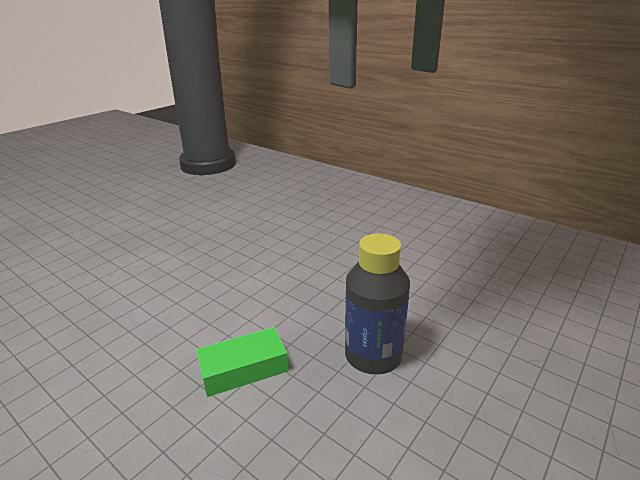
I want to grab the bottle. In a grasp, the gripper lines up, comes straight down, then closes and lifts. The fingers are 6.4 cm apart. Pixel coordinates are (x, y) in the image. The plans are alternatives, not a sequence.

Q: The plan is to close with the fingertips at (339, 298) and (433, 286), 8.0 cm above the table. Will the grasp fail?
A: Yes

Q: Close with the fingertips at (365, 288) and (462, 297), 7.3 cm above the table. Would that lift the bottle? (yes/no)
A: no

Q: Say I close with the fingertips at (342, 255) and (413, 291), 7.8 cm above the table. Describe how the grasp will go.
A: It's held firmly, and lifts cleanly.

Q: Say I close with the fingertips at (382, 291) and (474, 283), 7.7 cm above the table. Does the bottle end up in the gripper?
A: No

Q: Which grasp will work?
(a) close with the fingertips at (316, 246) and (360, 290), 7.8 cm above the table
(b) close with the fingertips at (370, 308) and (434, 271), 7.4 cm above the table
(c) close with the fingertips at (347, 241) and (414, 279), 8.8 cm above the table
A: (c)

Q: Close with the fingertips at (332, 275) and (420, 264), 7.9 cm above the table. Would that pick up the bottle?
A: Yes.

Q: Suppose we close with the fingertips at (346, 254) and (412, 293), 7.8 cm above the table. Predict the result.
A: It's held firmly, and lifts cleanly.
